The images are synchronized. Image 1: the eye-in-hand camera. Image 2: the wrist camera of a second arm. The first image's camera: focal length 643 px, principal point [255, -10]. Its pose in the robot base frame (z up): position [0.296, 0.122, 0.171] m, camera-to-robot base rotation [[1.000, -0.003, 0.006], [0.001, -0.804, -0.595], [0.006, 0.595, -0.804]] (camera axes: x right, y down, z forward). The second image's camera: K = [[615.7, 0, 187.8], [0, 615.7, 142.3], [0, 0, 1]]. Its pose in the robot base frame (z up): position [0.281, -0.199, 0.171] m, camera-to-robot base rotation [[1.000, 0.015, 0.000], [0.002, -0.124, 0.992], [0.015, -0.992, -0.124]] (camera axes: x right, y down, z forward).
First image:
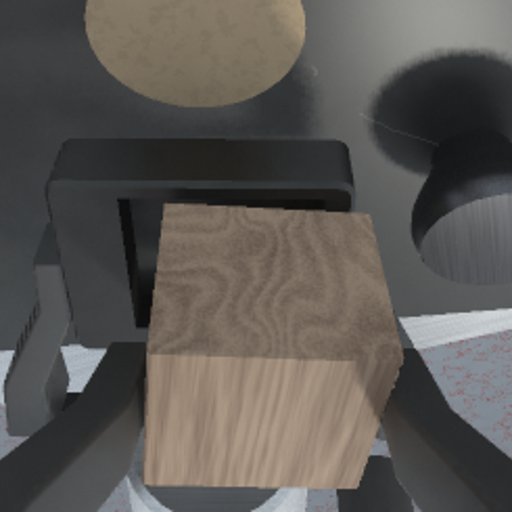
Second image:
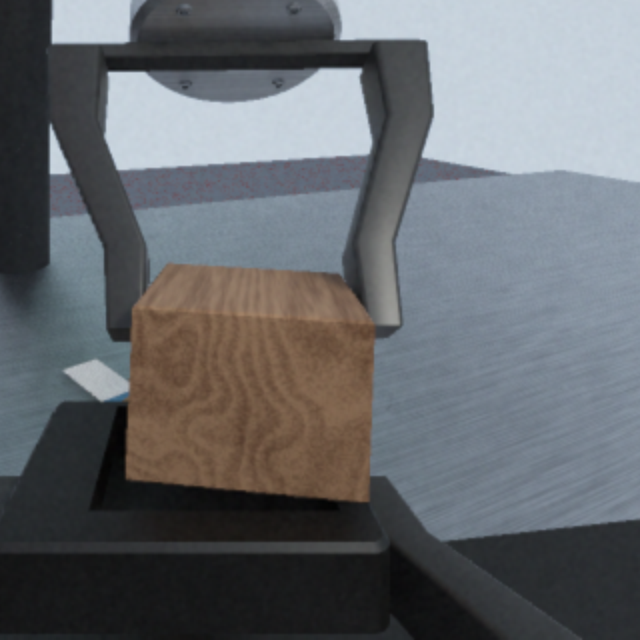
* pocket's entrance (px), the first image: [223, 269]
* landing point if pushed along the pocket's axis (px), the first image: [257, 266]
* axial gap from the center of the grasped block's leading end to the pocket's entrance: 2.7 mm
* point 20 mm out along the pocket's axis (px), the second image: [209, 372]
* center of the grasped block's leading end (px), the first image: [257, 275]
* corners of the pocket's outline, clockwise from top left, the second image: [117, 405], [296, 405], [340, 511], [88, 511]
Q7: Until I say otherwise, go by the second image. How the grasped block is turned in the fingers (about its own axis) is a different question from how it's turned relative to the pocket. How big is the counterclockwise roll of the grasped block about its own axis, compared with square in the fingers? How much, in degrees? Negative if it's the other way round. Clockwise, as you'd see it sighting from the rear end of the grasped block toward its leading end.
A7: -6.1
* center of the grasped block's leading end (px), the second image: [246, 437]
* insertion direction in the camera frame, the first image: [0.01, -0.48, 0.88]
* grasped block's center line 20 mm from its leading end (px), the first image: [259, 344]
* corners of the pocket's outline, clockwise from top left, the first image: [117, 198], [325, 199], [316, 330], [135, 328]
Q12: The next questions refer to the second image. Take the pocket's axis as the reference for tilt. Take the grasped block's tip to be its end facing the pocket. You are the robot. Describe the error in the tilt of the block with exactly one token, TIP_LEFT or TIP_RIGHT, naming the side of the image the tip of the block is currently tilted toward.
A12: TIP_LEFT
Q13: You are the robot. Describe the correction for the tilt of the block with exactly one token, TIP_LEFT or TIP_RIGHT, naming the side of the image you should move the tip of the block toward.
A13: TIP_RIGHT
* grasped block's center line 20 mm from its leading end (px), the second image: [248, 360]
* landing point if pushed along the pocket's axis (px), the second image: [246, 447]
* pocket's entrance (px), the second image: [210, 449]
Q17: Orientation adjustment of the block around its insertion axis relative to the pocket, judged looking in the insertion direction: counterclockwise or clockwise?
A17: counterclockwise
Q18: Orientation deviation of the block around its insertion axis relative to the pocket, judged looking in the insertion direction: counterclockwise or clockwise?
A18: clockwise
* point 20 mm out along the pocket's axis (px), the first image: [219, 336]
